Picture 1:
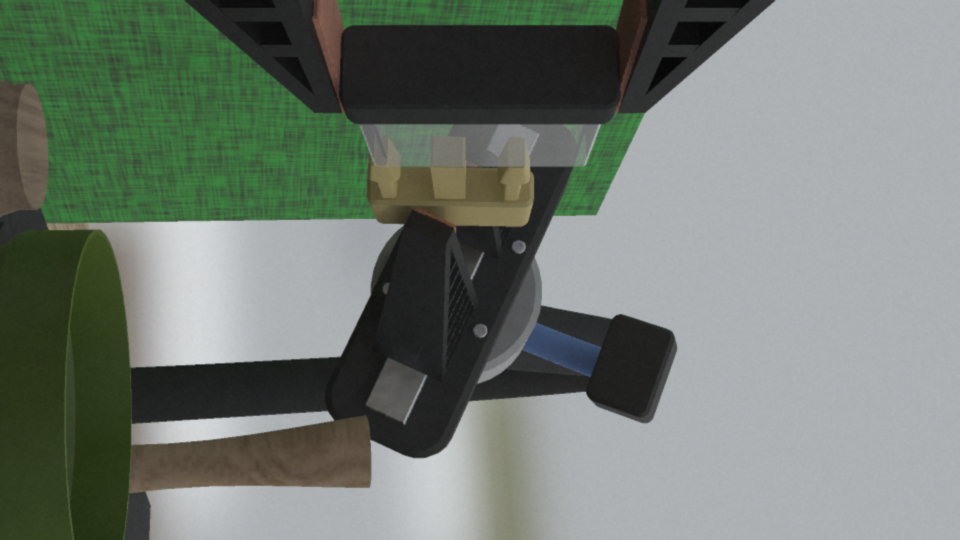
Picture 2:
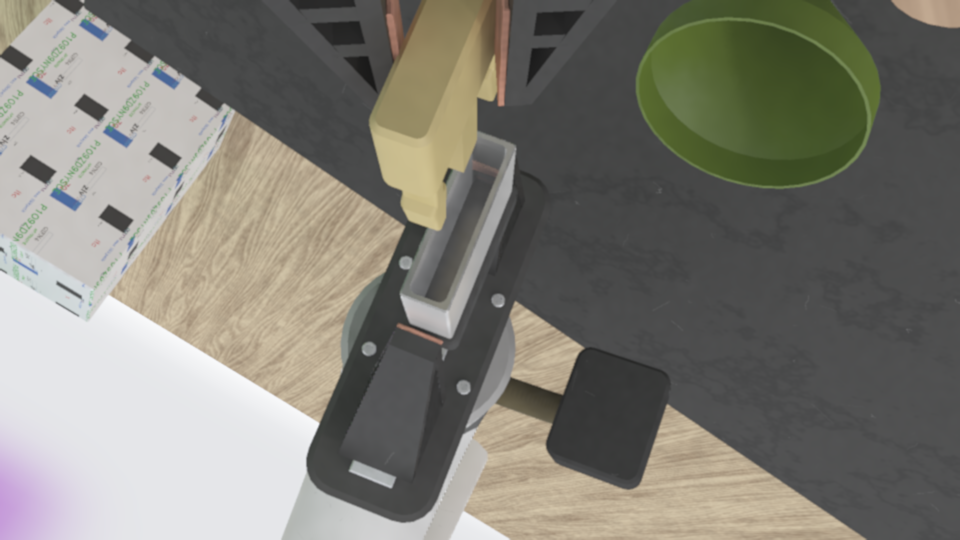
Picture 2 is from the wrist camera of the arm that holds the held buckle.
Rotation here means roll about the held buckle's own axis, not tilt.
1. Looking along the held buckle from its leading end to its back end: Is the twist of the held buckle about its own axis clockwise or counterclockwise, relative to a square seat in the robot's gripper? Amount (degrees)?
24 degrees counterclockwise

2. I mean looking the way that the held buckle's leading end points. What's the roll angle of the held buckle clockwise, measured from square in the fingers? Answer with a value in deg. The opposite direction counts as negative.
24

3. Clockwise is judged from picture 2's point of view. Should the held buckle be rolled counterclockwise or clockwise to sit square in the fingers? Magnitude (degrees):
24 degrees counterclockwise

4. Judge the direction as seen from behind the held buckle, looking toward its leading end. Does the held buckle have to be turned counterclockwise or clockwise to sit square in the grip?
Counterclockwise
